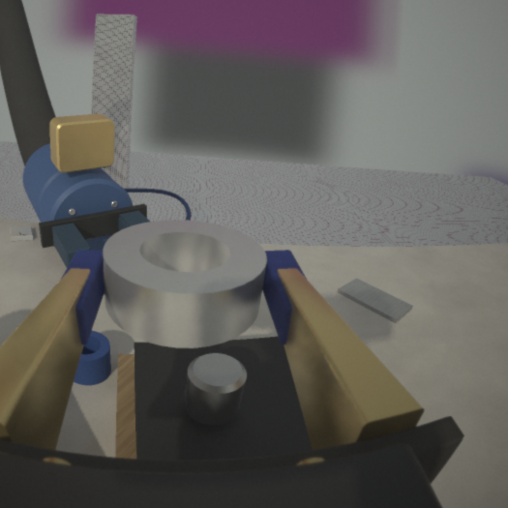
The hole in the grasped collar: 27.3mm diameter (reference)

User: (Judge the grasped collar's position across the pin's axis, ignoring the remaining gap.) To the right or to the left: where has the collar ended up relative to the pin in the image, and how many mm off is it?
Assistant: To the left, 15 mm
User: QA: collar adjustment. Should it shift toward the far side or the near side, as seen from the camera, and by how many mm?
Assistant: Far side, 7 mm
